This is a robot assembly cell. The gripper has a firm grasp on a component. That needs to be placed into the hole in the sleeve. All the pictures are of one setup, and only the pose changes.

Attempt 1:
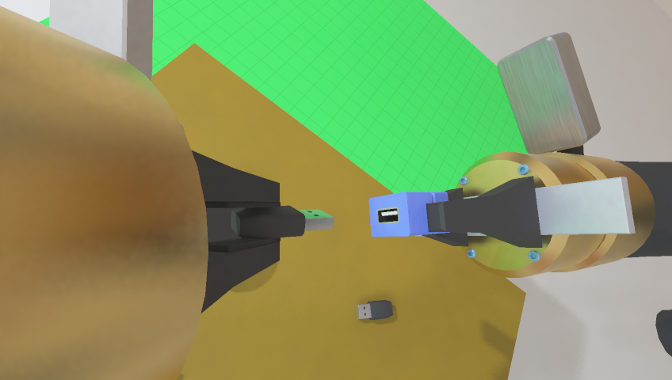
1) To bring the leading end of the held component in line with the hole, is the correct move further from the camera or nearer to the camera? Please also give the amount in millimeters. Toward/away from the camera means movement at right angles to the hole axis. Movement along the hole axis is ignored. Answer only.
nearer, 4 mm
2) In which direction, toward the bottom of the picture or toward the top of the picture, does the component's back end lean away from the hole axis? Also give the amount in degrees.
0.0 deg
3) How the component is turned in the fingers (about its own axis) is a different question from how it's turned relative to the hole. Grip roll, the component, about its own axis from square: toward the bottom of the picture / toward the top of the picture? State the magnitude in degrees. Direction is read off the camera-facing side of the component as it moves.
down, 13.5 deg
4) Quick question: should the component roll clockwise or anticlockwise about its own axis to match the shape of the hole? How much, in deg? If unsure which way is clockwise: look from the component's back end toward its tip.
anticlockwise, 18.9 deg
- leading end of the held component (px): [326, 218]
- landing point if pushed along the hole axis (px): [381, 216]

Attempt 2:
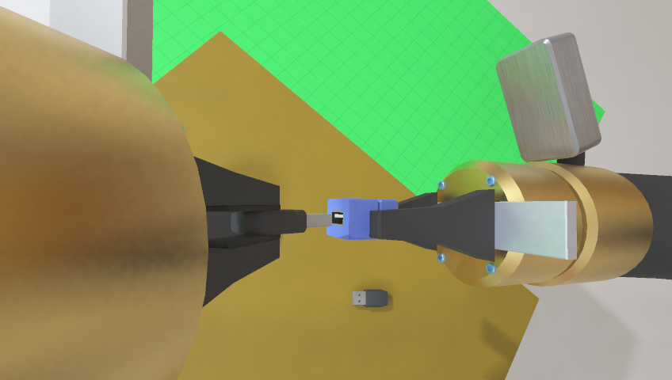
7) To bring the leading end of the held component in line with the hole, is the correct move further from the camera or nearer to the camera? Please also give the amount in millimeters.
further, 12 mm
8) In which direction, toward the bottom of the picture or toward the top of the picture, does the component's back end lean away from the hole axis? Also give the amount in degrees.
down, 2.1 deg
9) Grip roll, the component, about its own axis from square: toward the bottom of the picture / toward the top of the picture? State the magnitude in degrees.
0.0 deg
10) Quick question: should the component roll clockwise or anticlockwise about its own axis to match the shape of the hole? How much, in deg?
0.0 deg
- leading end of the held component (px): [322, 219]
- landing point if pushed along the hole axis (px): [349, 219]

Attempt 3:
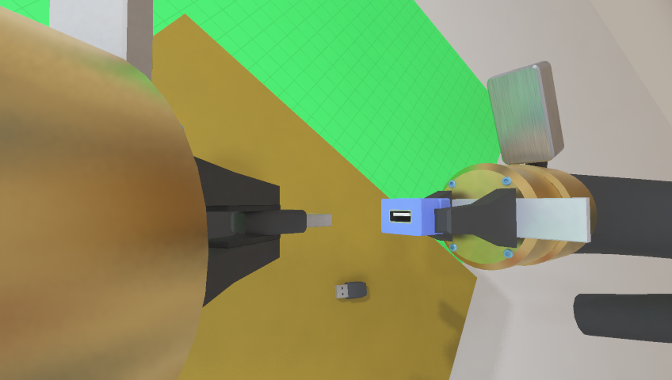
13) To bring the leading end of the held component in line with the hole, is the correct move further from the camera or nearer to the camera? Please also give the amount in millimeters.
0 mm
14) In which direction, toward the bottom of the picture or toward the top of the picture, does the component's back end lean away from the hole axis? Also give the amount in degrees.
0.0 deg
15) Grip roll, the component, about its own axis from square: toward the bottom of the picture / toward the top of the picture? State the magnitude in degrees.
0.0 deg
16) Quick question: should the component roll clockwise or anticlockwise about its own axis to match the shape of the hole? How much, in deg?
0.0 deg
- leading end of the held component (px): [322, 219]
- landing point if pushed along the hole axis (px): [400, 216]

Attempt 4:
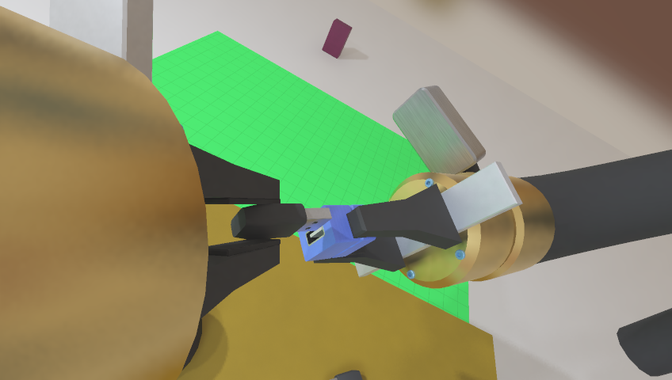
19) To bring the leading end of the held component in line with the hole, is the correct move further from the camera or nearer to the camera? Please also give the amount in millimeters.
further, 13 mm
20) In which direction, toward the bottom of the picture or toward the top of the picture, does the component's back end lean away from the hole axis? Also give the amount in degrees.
0.0 deg
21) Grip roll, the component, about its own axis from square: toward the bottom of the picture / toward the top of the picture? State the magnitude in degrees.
up, 26.2 deg
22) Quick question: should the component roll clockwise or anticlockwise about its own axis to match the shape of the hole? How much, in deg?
clockwise, 0.4 deg
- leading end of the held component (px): [322, 219]
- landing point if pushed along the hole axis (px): [333, 219]

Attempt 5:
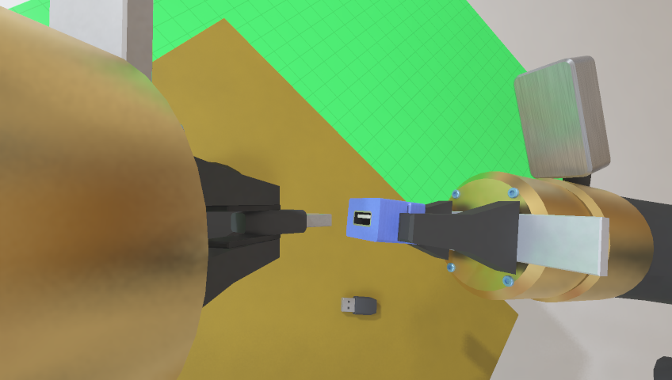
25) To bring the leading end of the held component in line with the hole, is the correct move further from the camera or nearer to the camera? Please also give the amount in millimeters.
0 mm
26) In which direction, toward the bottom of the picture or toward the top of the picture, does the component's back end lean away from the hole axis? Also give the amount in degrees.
down, 5.8 deg
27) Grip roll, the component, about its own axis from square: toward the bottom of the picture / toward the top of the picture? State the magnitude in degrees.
0.0 deg
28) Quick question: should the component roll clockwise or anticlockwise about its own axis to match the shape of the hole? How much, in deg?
clockwise, 1.2 deg
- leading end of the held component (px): [322, 219]
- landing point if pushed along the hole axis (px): [362, 222]

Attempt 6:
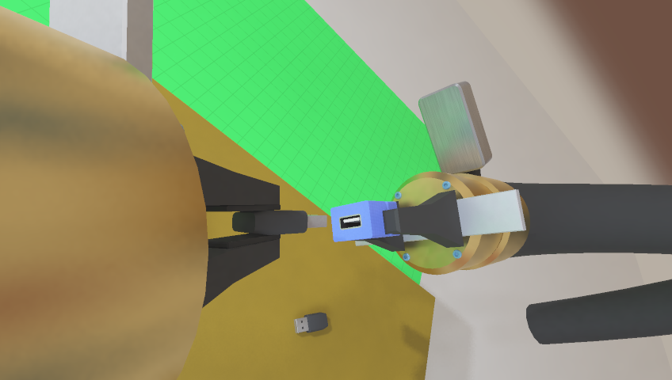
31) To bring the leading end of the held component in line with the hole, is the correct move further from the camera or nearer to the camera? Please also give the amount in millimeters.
further, 6 mm
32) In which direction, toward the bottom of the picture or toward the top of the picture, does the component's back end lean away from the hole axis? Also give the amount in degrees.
up, 0.1 deg
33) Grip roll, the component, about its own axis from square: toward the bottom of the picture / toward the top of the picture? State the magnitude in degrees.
down, 0.2 deg
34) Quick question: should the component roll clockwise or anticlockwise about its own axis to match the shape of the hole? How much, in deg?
anticlockwise, 9.1 deg
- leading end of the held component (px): [315, 220]
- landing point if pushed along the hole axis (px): [360, 219]
